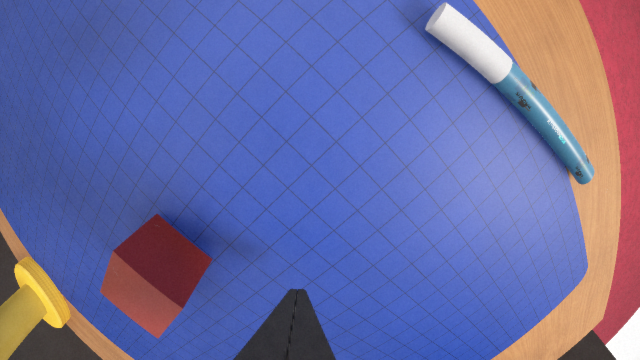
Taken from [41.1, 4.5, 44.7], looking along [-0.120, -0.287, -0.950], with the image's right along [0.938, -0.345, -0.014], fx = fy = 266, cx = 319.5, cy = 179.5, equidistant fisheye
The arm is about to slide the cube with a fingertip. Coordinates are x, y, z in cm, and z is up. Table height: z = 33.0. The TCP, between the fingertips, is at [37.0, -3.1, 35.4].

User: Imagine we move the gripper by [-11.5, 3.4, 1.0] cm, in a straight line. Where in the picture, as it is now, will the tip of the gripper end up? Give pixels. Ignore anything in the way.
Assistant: [99, 284]

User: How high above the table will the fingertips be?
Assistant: 3.4 cm

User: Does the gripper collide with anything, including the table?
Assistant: Yes

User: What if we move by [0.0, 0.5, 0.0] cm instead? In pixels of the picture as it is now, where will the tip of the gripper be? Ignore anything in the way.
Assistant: [293, 284]

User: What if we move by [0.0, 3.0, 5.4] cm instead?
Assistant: [237, 346]
